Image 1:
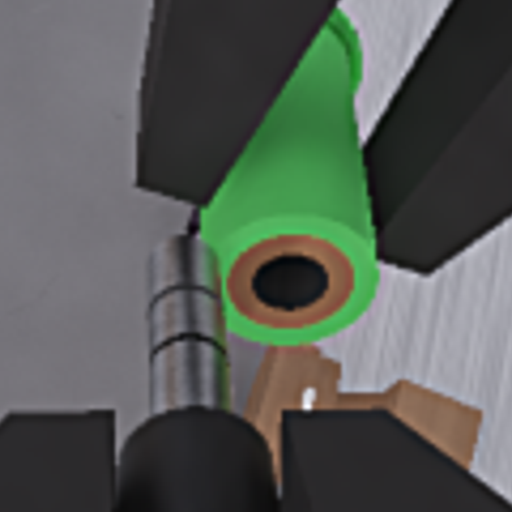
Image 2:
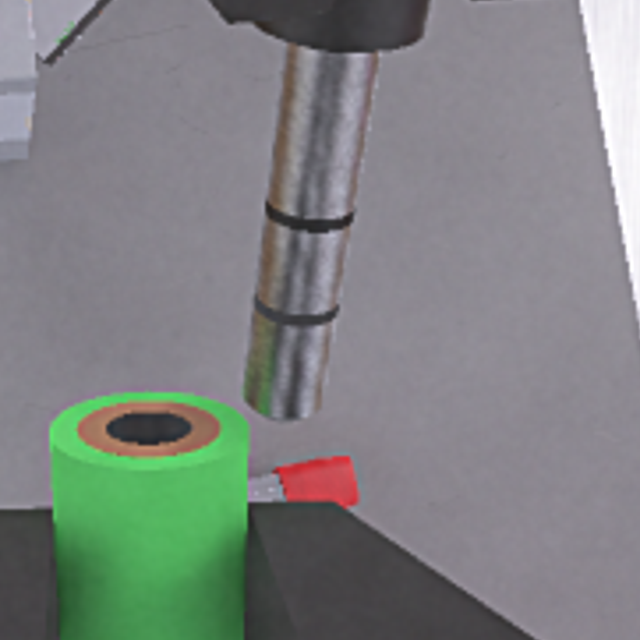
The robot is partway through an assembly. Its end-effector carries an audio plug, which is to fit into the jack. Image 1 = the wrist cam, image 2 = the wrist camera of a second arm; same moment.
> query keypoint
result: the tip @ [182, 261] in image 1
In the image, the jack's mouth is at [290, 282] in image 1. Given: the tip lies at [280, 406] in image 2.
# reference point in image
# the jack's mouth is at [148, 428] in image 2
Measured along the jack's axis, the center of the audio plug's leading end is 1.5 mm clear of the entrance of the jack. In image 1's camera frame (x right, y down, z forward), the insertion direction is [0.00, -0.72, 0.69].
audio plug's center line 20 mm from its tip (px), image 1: [190, 392]
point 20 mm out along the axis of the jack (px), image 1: [305, 450]
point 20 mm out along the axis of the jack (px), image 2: [145, 174]
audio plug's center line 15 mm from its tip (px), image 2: [306, 232]
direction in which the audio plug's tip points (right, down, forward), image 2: [-0.04, 0.79, 0.61]
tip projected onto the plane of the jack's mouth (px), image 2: [280, 423]
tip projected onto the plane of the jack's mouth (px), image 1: [182, 250]
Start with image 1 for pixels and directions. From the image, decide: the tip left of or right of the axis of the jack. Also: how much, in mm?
left, 9 mm
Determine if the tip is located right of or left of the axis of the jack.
left
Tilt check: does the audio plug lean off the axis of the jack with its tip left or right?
left
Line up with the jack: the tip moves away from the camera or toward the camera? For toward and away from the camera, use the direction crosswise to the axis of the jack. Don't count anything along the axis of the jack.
away
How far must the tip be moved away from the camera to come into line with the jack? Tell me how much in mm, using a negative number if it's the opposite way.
5
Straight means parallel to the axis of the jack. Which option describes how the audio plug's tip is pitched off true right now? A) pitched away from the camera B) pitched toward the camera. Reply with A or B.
A
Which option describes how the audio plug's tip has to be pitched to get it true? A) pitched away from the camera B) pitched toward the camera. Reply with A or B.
B
